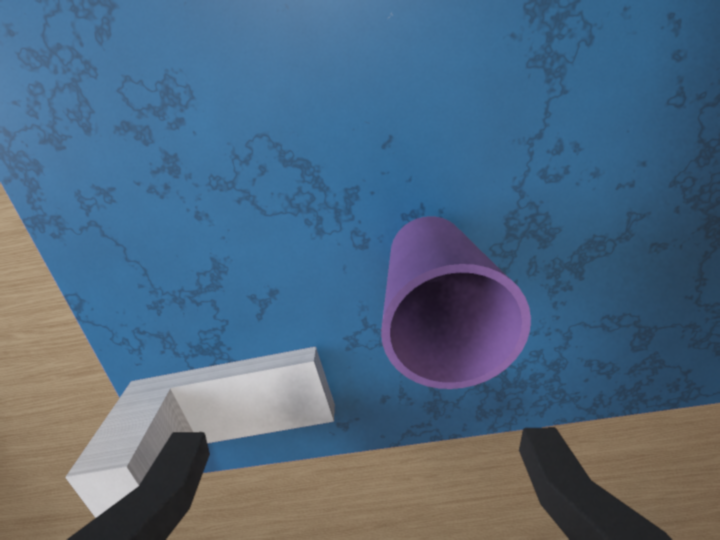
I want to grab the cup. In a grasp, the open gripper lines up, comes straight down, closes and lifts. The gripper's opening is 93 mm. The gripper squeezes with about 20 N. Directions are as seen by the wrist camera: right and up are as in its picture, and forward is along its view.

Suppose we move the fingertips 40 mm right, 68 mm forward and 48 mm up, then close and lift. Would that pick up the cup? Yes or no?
Yes

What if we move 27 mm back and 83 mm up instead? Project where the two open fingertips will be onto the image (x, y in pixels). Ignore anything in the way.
[169, 138] and [561, 132]

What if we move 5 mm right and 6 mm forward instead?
[230, 436] and [529, 432]

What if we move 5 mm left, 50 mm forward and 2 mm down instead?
[236, 401] and [464, 398]
